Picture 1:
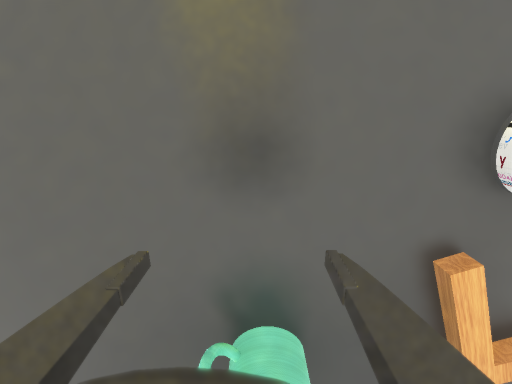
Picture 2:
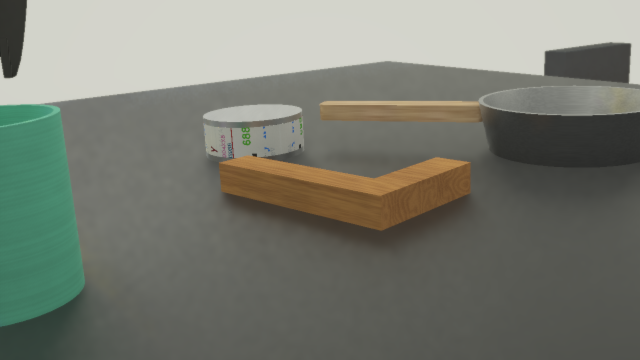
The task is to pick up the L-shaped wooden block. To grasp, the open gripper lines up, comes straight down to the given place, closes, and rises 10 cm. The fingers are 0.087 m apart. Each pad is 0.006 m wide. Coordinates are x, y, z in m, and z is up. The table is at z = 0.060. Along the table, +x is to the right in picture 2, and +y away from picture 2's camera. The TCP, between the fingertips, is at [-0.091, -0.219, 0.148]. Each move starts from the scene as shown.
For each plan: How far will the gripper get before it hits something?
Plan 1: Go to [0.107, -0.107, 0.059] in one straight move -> About 0.166 m
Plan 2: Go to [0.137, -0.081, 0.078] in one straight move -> About 0.208 m
